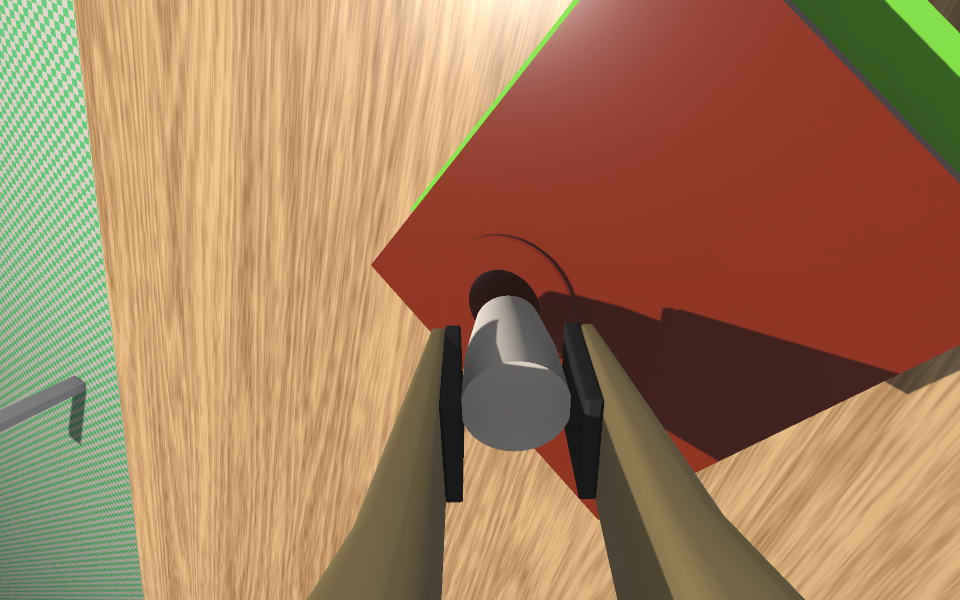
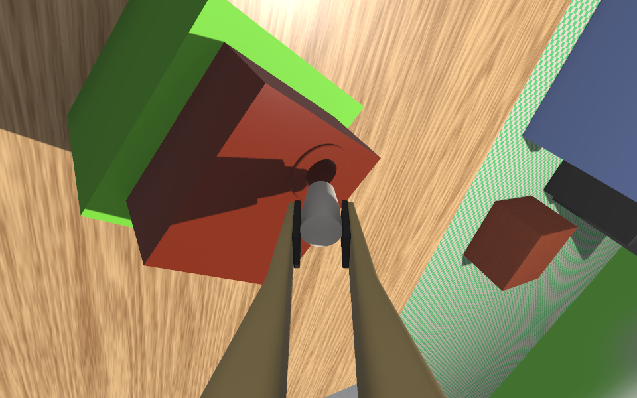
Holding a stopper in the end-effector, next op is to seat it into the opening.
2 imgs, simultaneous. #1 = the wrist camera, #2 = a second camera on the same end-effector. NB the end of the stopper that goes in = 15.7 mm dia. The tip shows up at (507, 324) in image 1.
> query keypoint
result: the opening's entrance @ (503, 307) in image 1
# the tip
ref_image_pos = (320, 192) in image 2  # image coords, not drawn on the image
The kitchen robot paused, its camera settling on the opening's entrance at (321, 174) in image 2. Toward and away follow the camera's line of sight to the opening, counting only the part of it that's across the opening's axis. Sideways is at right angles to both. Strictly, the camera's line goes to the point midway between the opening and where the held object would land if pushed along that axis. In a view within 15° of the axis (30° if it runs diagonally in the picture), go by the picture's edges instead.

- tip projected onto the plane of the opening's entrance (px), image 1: (527, 305)

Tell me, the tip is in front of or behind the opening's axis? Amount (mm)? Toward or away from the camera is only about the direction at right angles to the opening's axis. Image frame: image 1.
in front, 5 mm

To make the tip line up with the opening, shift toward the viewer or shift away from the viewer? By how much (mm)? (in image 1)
away, 5 mm
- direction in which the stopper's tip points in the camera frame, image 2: [0.00, -0.62, 0.79]
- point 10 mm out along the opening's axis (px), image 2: (332, 186)

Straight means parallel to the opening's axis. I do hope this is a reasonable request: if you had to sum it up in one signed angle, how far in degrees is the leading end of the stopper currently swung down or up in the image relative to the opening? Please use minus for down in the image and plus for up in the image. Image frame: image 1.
+23°

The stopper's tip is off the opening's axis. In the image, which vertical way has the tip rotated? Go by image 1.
Up
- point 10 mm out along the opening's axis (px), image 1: (480, 327)
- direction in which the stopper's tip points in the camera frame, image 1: [-0.01, -0.46, 0.89]

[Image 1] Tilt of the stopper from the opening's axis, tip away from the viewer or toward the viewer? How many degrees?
away, 18°

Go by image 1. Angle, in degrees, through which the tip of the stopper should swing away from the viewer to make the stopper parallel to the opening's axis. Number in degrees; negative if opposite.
-18
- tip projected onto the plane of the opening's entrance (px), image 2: (311, 180)
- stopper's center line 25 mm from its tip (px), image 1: (515, 406)
